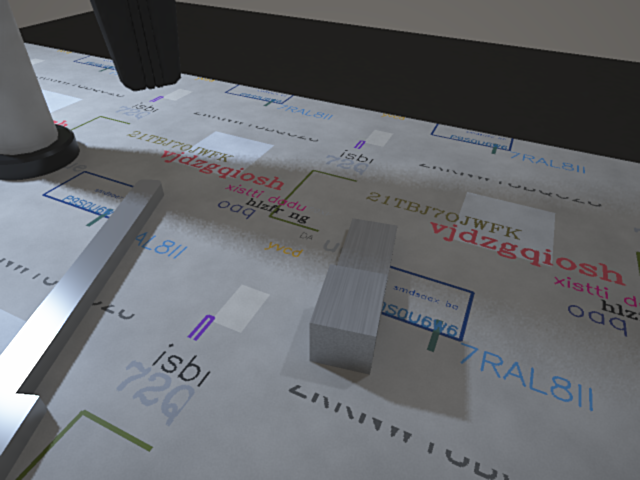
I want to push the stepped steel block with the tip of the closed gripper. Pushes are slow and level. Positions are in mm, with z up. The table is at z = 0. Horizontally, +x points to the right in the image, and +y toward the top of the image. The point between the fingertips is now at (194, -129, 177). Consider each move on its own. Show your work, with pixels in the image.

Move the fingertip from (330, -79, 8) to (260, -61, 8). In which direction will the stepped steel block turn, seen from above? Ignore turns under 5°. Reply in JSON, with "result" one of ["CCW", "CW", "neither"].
Center of mass: (355, 294)
Path: (445, 324) to (336, 302)
Looking along the push, its line passes 5 mm left of the center of mass.
Pushing on the left turns it clockwise.
Answer: {"result": "CW"}

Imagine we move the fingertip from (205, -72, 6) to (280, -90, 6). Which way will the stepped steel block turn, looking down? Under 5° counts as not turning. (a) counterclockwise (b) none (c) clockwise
Center of mass: (355, 294)
Path: (253, 315) to (370, 339)
Looking along the push, its line passes 29 mm right of the center of mass.
Pushing on the right turns it counterclockwise.
Answer: a

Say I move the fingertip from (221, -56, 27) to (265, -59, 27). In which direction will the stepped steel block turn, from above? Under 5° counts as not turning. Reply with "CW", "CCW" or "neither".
Center of mass: (355, 294)
Path: (278, 276) to (345, 280)
Looking along the push, its line passes 1 mm right of the center of mass.
That leaves almost no lever to turn it.
Answer: neither

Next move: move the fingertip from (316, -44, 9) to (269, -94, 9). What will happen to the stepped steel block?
Center of mass: (355, 294)
Path: (415, 284) to (352, 341)
Looking along the push, its line passes 21 mm left of the center of mass.
Pushing on the left turns it clockwise.
Answer: It slides, and turns clockwise by about 30° (seen from above).

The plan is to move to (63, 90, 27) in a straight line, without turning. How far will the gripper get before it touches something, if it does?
Path of the gripper's tip: (152, 84) to (116, 162)
Height above the table: 177 mm to 27 mm
Nothing is in the way.
Answer: All the way

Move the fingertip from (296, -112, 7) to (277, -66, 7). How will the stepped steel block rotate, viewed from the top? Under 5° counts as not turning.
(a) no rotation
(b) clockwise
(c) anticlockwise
Center of mass: (355, 294)
Path: (401, 368) to (361, 308)
Looking along the push, its line passes 1 mm right of the center of mass.
The fingertip meets that side 53° from head-on, so it slides along it, and the force ends up left of the center of mass.
That turns it clockwise.
Answer: b

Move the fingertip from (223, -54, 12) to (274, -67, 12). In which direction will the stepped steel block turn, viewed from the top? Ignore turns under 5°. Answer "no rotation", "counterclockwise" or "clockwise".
Center of mass: (355, 294)
Path: (282, 290) to (357, 305)
Looking along the push, its line passes 8 mm right of the center of mass.
Pushing on the right turns it counterclockwise.
Answer: counterclockwise

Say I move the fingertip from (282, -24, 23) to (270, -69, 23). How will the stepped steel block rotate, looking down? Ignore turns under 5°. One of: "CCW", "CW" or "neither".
Center of mass: (355, 294)
Path: (366, 250) to (354, 296)
The line of the push goes through the center of mass.
That leaves almost no lever to turn it.
Answer: neither
